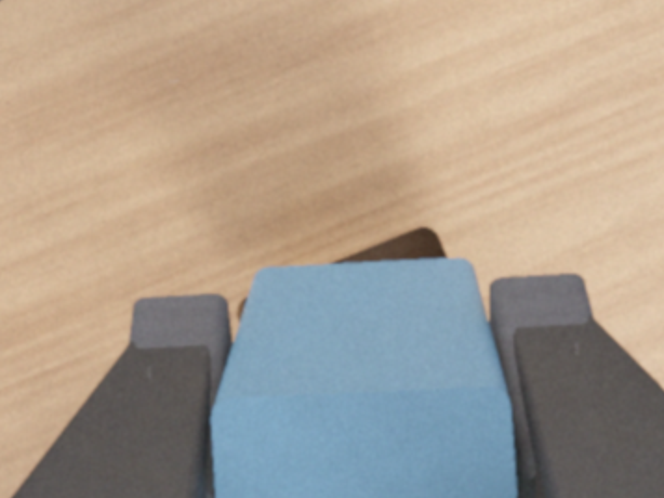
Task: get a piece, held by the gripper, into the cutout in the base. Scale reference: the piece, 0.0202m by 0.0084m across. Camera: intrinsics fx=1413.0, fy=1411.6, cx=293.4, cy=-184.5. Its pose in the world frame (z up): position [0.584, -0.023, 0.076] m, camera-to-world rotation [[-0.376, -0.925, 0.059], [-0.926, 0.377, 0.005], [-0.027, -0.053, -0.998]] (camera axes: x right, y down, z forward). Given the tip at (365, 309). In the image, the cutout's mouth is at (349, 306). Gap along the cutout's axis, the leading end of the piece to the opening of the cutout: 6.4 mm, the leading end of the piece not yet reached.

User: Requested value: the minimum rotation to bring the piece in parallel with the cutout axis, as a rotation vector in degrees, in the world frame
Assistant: [2, -1, 0]
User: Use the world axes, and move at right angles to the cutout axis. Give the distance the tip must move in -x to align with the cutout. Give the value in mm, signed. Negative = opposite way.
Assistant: 1.0
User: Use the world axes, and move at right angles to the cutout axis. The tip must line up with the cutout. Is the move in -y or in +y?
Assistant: +y
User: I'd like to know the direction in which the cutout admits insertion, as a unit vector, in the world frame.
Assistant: [0.00, 0.00, -1.00]
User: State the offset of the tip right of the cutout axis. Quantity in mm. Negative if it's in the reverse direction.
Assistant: 1.5
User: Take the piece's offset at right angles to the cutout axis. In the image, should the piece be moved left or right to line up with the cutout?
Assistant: Left
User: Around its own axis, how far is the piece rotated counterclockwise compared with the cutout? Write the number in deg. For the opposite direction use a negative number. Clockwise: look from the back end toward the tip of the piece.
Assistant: -19
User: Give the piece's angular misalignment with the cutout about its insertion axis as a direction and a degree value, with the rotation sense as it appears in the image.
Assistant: clockwise 19 deg
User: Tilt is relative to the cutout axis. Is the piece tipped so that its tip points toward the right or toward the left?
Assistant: Its tip points toward the right.
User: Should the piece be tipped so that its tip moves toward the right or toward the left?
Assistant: Its tip should move toward the left.
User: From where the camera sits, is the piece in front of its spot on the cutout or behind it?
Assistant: in front
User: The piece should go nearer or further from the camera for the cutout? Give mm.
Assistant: Further, 1.5 mm.
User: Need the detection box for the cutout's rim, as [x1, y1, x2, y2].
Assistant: [231, 221, 468, 391]
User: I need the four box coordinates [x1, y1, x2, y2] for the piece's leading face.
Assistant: [252, 256, 480, 360]
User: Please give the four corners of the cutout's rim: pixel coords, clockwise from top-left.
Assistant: (231, 303), (433, 221), (468, 309), (266, 391)
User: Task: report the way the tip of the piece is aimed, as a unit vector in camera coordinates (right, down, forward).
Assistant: [0.06, 0.05, 1.00]
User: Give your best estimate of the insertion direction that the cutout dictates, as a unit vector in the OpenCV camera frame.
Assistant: [0.03, 0.05, 1.00]
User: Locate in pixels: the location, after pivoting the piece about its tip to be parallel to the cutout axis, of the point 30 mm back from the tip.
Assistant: (376, 436)
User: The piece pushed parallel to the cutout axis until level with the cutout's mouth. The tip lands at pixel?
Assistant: (364, 289)
